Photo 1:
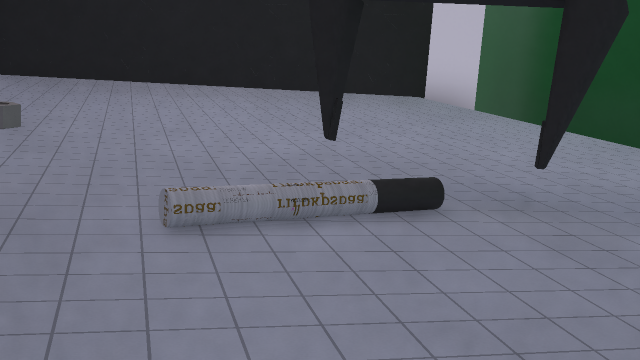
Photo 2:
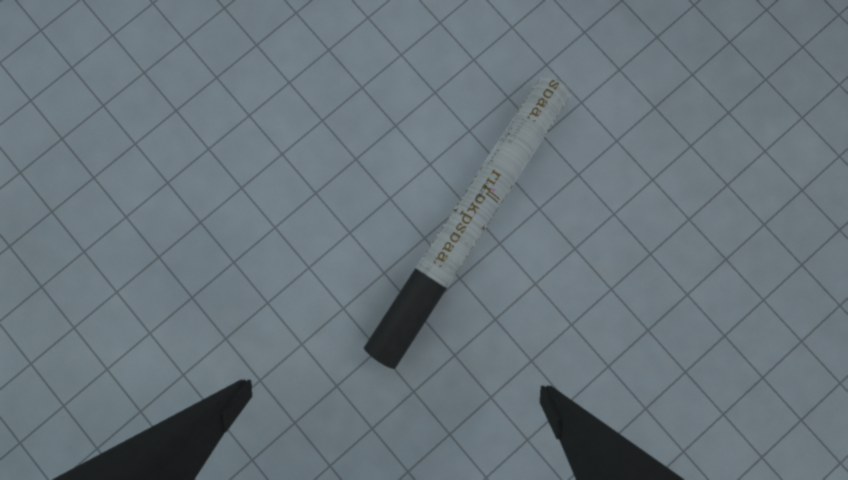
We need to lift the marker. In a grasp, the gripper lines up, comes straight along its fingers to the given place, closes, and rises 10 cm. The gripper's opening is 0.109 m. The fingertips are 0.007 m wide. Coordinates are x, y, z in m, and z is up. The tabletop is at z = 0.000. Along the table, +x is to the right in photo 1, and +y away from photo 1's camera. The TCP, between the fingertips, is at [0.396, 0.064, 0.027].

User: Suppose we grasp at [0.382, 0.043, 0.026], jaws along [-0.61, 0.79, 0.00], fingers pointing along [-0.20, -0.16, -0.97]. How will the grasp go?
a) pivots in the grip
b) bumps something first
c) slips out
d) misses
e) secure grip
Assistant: d
